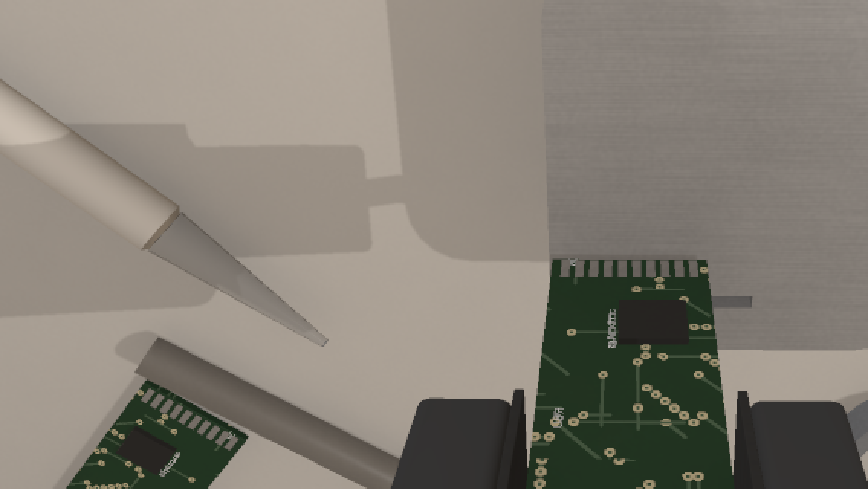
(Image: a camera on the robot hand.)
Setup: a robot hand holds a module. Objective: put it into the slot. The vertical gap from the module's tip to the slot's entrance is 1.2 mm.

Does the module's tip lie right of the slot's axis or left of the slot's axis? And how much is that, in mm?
left, 6.5 mm

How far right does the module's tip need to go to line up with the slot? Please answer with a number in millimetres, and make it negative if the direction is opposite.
6.5

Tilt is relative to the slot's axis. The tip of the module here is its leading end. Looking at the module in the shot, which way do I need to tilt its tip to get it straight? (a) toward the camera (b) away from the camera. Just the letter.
b

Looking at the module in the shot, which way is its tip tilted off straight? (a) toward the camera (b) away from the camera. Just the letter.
a

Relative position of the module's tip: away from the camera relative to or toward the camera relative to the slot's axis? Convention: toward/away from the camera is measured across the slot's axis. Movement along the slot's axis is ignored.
toward

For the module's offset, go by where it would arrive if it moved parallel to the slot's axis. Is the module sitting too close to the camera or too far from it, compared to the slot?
Too close
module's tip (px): (629, 263)
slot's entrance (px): (675, 301)
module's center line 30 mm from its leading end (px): (629, 428)
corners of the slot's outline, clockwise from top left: (599, 295), (752, 296), (751, 307), (600, 306)
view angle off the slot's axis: 35 degrees
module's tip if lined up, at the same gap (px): (676, 306)
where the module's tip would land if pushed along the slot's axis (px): (629, 258)
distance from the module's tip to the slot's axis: 10.0 mm
